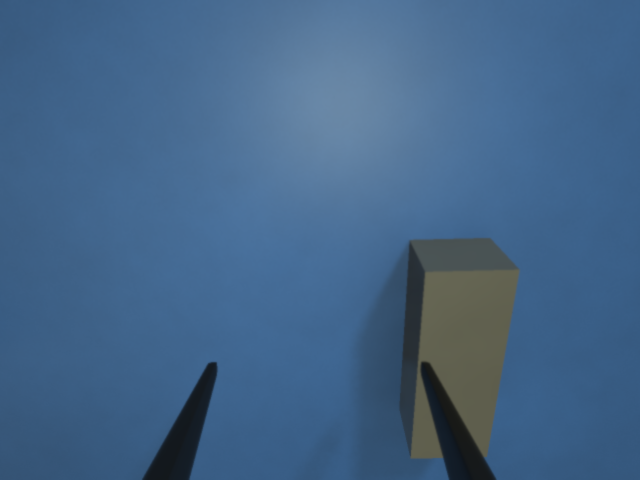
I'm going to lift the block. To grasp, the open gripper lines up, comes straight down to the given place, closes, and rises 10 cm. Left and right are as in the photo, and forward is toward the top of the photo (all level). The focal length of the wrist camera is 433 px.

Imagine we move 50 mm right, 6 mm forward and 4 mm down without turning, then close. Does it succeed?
No

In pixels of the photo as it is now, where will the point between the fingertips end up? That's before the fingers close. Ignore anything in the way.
(472, 342)
